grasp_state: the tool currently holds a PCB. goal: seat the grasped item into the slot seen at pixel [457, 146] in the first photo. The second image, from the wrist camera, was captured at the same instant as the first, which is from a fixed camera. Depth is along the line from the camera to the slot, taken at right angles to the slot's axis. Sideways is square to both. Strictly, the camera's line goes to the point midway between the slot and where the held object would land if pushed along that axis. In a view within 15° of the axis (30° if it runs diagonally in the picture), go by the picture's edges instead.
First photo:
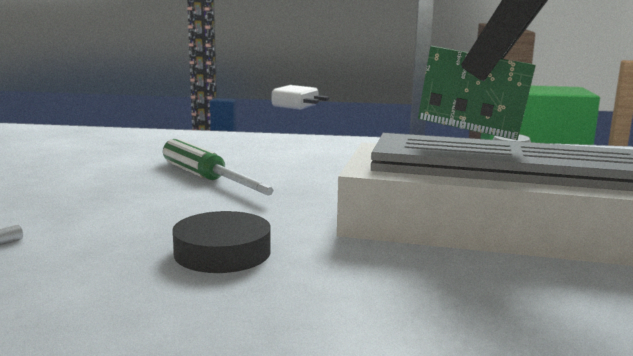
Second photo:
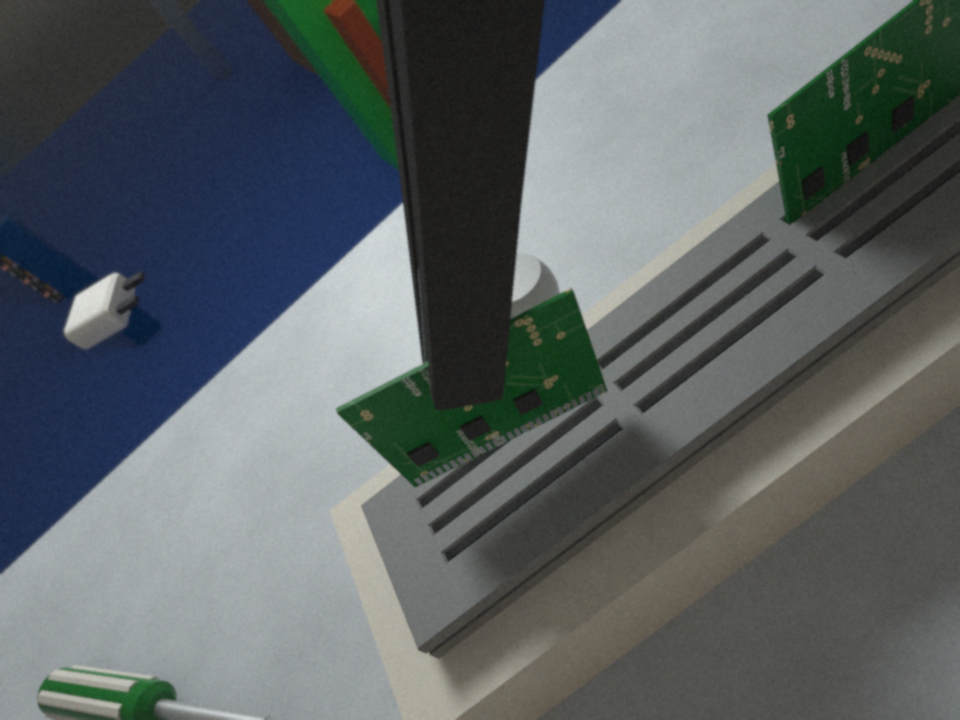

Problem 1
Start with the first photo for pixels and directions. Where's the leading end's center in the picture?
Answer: [466, 129]
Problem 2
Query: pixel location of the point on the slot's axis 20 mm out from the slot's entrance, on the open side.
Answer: [460, 110]
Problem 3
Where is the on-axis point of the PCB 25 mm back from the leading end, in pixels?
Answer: [475, 85]
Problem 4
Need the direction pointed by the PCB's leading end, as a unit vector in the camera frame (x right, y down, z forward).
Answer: [-0.10, 0.91, 0.41]
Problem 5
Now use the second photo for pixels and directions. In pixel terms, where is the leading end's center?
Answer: [509, 437]
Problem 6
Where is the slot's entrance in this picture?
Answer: [514, 465]
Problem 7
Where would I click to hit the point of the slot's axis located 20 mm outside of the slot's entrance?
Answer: [480, 431]
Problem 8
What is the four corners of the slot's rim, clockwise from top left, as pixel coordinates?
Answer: [429, 525], [596, 397], [602, 404], [433, 533]
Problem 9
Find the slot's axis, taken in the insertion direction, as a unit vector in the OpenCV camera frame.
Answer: [0.46, 0.52, 0.72]
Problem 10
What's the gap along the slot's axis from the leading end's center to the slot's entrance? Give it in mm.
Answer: 10.0 mm
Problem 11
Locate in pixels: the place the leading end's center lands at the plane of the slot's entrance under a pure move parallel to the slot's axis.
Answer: [525, 454]
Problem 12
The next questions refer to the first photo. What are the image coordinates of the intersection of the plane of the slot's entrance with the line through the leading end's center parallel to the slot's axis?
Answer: [465, 146]
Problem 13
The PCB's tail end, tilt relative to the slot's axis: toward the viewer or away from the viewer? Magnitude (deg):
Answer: Toward, 6°
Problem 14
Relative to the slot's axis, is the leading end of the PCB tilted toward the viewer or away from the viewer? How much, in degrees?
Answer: Away, 6°
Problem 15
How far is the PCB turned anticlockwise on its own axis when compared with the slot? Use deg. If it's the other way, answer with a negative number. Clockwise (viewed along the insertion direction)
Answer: -9
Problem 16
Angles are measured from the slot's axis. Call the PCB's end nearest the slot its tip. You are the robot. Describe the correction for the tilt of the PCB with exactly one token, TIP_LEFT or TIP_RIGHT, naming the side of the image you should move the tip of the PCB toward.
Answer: TIP_RIGHT
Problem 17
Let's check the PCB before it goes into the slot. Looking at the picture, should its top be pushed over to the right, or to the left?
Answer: Left
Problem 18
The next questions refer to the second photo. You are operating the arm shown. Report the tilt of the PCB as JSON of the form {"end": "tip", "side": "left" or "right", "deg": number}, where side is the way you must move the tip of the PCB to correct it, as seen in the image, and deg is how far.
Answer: {"end": "tip", "side": "right", "deg": 5}
